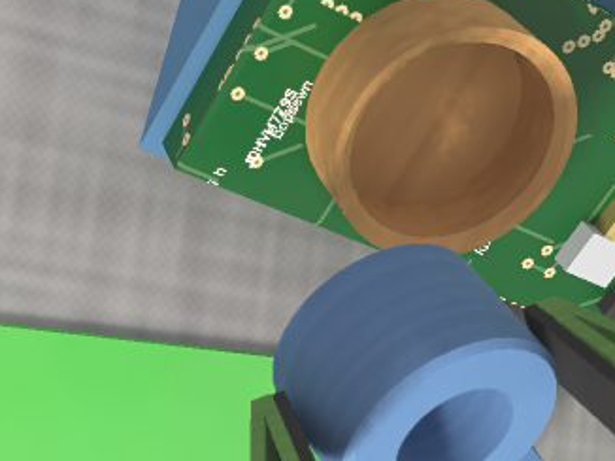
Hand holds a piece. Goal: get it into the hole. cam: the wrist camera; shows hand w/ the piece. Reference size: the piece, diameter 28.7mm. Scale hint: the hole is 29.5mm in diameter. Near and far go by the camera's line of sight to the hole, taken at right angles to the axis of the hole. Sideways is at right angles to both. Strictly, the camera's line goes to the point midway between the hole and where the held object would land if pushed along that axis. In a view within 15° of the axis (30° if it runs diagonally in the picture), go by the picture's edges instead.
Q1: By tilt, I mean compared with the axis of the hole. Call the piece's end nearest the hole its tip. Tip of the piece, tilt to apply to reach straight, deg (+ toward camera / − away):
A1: -12°
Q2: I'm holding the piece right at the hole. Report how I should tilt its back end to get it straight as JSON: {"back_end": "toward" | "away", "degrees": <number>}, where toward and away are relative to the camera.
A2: {"back_end": "toward", "degrees": 12}
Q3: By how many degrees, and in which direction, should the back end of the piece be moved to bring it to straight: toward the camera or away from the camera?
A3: 12°, toward the camera
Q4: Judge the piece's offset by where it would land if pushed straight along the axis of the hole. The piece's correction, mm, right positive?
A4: 22.5 mm
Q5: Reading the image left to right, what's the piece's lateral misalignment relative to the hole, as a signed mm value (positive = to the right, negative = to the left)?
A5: -22.5 mm
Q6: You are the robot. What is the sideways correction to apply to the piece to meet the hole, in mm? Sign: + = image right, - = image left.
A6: +22.5 mm
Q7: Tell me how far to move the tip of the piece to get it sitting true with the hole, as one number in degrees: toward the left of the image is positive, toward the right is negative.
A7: -4°
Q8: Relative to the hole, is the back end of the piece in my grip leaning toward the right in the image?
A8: Yes
